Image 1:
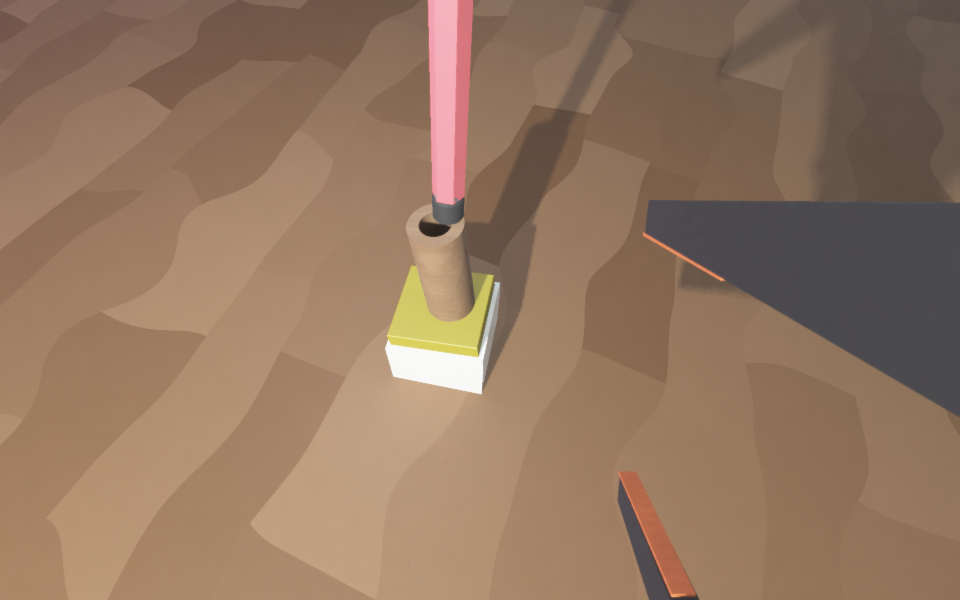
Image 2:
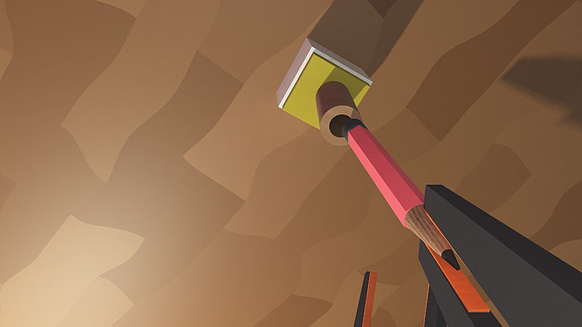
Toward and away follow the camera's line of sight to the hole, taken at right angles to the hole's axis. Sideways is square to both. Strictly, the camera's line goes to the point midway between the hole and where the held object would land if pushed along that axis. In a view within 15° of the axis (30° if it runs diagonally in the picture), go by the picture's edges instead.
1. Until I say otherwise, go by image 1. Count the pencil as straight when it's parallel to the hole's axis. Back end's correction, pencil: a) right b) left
b

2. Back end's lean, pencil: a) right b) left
a

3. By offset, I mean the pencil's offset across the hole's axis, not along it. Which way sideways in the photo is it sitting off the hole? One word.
right

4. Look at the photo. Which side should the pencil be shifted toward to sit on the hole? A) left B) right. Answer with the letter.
A
